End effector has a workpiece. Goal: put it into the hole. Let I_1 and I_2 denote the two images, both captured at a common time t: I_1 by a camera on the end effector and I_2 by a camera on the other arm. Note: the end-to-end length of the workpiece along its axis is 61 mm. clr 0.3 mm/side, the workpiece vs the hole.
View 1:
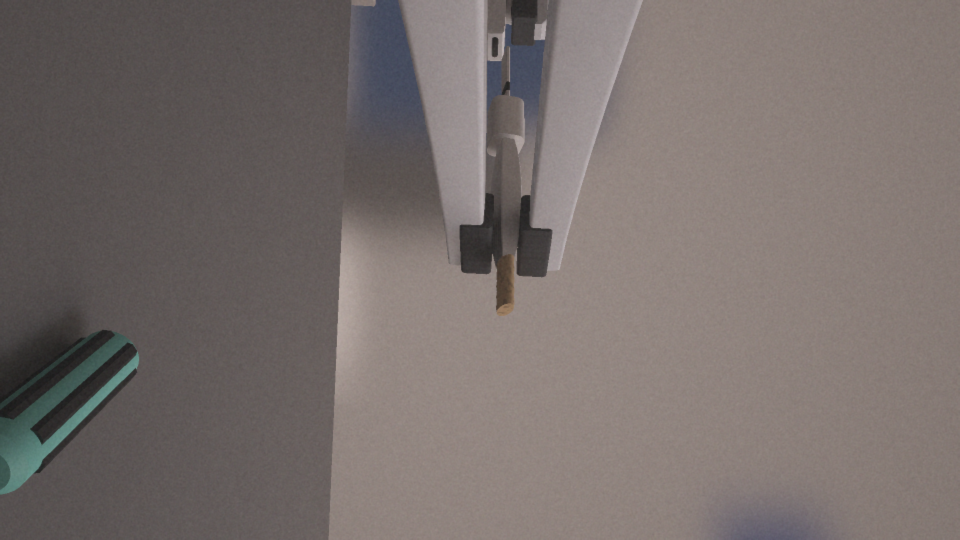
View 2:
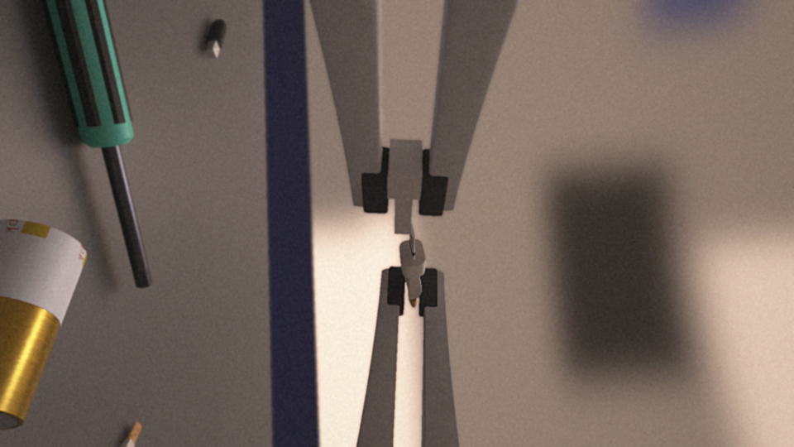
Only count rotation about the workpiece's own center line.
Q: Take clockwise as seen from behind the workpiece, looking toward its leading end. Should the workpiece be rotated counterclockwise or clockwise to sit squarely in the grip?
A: counterclockwise
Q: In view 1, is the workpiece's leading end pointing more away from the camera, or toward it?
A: away
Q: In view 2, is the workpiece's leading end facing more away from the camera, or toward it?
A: toward
